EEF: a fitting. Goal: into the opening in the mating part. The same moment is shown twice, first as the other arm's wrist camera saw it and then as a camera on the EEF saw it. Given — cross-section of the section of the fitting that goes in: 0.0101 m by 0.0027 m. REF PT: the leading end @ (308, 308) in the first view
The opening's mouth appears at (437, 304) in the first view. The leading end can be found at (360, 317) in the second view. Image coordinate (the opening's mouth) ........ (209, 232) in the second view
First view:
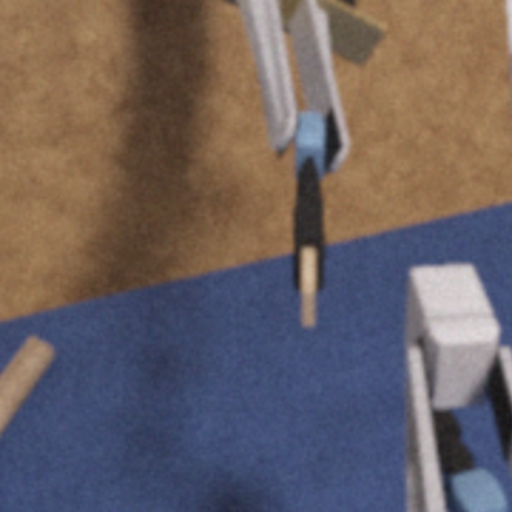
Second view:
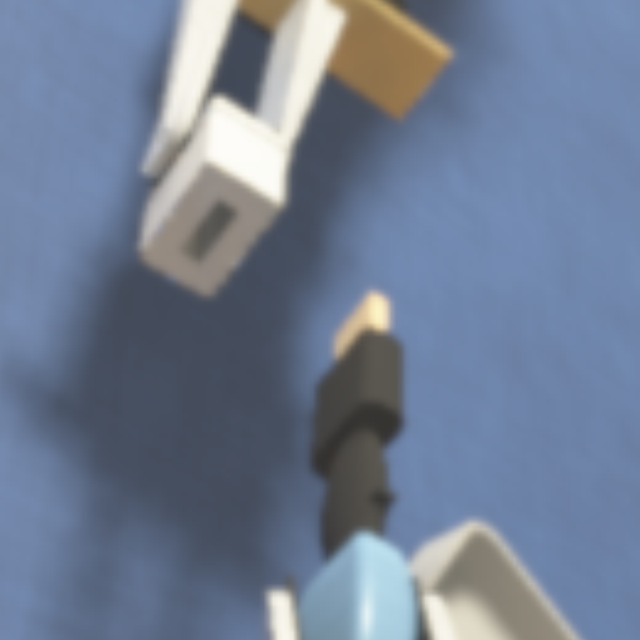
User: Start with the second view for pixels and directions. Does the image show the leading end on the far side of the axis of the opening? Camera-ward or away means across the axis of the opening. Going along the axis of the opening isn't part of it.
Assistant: Yes
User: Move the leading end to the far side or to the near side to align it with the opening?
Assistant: Near side
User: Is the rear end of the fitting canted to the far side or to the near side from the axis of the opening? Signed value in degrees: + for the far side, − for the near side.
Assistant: -4
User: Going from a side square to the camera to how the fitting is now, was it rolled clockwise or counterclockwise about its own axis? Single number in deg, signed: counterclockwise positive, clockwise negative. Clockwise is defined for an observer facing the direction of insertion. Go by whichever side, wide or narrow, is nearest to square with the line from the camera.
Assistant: -34
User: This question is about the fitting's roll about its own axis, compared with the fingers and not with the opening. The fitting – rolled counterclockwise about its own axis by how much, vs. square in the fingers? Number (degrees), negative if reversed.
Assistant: -29
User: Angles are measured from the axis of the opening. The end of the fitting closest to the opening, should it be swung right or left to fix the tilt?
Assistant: It should be swung left.
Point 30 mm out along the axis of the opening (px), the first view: (413, 234)
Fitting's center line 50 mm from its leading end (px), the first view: (308, 194)
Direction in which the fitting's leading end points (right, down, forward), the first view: [0.03, 0.63, -0.77]
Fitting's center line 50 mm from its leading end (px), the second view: (354, 500)
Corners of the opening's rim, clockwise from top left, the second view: (218, 198), (239, 211), (200, 264), (178, 251)
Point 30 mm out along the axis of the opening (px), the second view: (198, 338)
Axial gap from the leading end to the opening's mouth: 0.4 mm
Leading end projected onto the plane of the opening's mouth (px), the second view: (360, 316)
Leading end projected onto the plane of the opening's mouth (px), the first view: (308, 310)
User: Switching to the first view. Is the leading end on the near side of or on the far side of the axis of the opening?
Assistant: Near side
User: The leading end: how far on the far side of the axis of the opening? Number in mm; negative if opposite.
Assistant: -7.1
